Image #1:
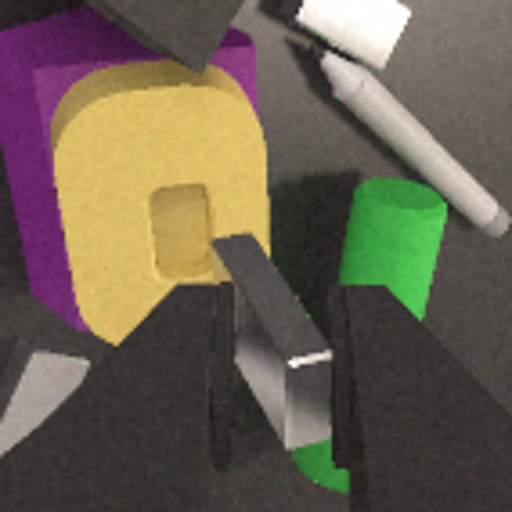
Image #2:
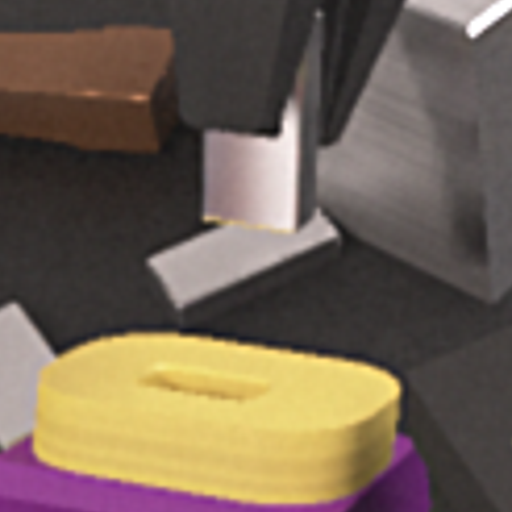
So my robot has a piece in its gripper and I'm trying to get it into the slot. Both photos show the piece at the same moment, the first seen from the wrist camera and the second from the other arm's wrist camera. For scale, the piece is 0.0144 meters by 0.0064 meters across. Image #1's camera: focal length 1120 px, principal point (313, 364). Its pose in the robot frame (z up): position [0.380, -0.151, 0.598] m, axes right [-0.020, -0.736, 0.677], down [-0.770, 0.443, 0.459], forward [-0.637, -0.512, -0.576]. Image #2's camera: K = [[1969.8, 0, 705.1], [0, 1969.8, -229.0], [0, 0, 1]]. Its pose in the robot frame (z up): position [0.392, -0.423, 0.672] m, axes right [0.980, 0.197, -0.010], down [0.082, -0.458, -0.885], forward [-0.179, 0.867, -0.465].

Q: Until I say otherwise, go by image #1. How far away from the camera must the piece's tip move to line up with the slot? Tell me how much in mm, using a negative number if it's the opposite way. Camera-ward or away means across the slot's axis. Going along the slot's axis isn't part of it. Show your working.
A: Image #1: tip at (231, 276), slot at (182, 235)
Image #2: tip at (259, 220), slot at (203, 381)
Let g be the gap along the axis, d the offset away from image #1's camera, and s the offset to the right in image #1
s ≈ 5.2 mm
In image #1 it looks 7.4 mm out along the axis: 0.54 g + 0.84 d - 0.02 s = 7.4
In image #2 it looks 21.3 mm out along the axis: 0.95 g + 0.07 d - 0.29 s = 21.3
Solving: g = 24.5 mm, d = -6.8 mm
Answer: 6.8
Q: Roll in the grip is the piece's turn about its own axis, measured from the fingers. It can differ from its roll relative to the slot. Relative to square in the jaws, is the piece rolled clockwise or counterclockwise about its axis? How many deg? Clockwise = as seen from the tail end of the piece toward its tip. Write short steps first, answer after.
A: Across its tip, its midline runs from (213, 279) to (248, 273)
Square in the fingers, that would run from (213, 280) to (248, 272)
So it's rolled about 1° clockwise
Answer: Clockwise, 1°
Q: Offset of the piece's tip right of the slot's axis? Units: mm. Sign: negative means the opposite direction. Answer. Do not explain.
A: 5.2
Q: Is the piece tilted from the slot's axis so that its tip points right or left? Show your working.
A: Tip at (231, 276)
20 mm back along its center line: (281, 357)
If it were straight, that would be at (259, 362)
The difference has a component of 22.7 px right
At about 7.76 px/mm, that's 22.7 / 7.76 = 2.9 mm
Its tail end leans asin(2.9 / 20) = 8° that way, so its tip points left
Answer: Left
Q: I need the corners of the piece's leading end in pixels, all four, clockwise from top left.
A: (212, 240), (248, 233), (248, 310), (215, 317)
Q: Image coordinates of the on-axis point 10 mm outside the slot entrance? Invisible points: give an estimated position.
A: (192, 269)
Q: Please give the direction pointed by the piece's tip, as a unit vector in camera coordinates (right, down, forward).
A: [-0.38, -0.58, 0.72]
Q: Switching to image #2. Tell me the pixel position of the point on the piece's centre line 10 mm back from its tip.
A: (261, 150)
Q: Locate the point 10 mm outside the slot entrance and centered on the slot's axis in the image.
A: (210, 310)
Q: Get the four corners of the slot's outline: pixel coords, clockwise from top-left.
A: (129, 381), (161, 363), (276, 381), (248, 401)
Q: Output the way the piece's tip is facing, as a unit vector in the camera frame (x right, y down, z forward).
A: [-0.06, 0.99, 0.14]
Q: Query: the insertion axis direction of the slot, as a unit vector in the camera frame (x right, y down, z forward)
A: [-0.09, 1.00, -0.01]
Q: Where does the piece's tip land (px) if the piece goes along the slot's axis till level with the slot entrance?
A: (241, 398)
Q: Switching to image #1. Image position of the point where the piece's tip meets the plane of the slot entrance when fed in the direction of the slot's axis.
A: (203, 191)
